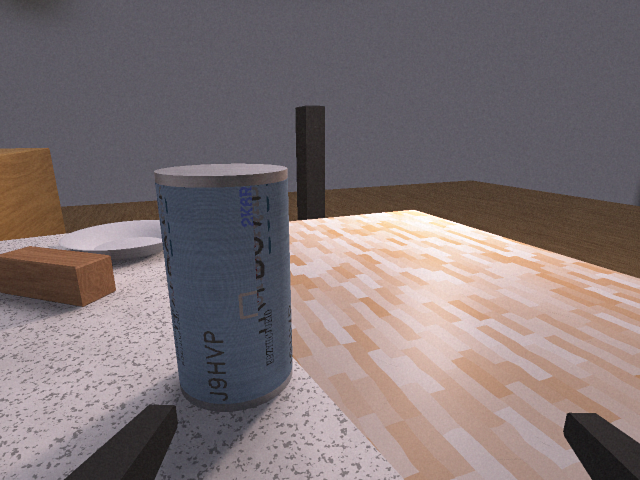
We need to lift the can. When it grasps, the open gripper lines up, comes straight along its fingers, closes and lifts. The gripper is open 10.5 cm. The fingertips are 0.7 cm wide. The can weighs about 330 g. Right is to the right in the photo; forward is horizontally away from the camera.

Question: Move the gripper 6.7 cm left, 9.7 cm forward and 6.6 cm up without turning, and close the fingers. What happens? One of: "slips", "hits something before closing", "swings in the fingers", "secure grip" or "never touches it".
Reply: never touches it

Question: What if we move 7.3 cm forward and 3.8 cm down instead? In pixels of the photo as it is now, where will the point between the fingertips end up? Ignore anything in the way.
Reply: (347, 373)

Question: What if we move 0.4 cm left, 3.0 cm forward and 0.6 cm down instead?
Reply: (344, 370)

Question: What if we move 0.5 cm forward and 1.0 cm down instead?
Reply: (364, 434)

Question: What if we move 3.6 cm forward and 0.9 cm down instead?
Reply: (355, 367)

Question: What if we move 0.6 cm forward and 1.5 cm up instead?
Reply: (366, 357)

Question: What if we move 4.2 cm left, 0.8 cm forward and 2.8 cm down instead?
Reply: (227, 475)

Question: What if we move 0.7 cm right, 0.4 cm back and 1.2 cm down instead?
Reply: (393, 465)

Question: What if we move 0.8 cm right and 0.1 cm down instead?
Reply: (397, 421)
